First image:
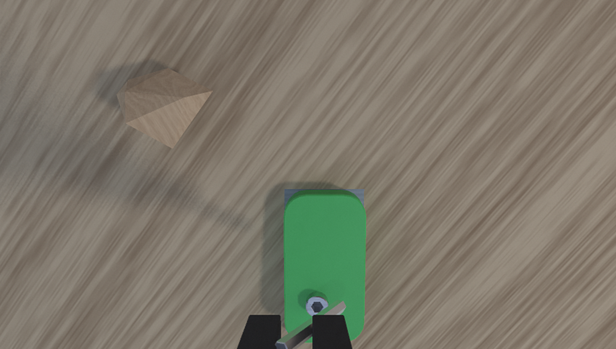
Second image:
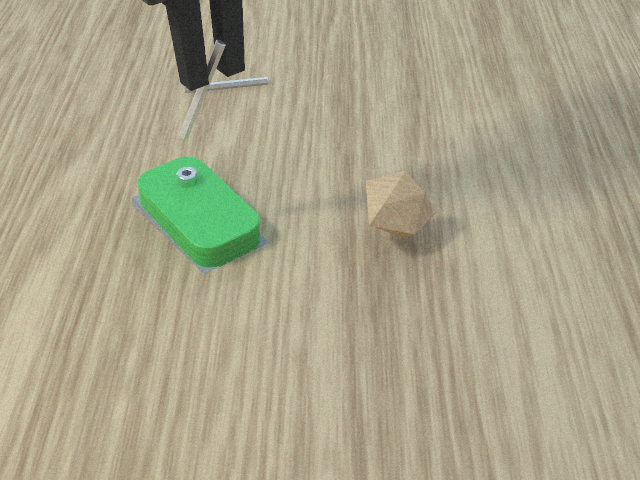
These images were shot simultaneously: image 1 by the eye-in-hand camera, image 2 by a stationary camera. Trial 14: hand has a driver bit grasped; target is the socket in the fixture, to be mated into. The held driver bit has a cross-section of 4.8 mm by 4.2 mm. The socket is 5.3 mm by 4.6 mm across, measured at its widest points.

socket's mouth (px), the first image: [317, 307]
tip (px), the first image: [340, 305]
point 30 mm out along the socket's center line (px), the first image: [318, 339]
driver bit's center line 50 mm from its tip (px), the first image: [283, 347]
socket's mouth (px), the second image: [186, 172]
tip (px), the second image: [183, 136]
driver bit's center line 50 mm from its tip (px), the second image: [219, 46]
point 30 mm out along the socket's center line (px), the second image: [181, 124]
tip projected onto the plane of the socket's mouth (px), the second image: [189, 195]
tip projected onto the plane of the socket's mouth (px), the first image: [335, 272]
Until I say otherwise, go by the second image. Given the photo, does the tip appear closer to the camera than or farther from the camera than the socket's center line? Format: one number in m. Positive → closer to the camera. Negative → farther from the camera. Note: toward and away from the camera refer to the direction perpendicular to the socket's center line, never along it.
+0.0181
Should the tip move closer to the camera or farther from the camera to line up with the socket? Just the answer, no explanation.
farther
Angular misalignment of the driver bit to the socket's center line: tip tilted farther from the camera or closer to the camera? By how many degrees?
closer, 1°
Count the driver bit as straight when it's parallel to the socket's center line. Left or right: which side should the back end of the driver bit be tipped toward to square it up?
Left
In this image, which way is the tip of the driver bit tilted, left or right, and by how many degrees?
Left, 23 degrees
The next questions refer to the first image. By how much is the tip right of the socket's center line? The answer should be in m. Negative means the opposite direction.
+0.0093
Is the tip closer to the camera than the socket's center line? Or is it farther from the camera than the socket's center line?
closer
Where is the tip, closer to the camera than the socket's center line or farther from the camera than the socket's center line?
closer
